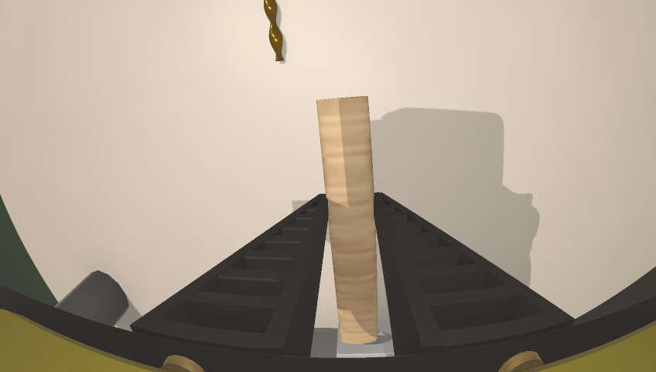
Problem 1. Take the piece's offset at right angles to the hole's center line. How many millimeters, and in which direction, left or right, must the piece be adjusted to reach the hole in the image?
5.2 mm, right
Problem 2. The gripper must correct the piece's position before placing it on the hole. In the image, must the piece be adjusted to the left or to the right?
To the right
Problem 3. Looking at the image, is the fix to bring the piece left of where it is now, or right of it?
The fix is to bring it right.
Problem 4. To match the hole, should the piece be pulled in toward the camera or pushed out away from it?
Pushed out
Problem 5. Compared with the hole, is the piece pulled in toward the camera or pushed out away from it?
Pulled in
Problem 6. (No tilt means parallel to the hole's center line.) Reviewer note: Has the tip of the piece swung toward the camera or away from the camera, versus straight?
The tip has swung 2° toward the camera.
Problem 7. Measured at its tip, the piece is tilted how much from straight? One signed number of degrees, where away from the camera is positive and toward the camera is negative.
-2°
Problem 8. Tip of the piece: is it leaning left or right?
Right.
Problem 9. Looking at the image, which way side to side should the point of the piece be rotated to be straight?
Left
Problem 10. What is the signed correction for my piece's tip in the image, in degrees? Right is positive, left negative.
-3°
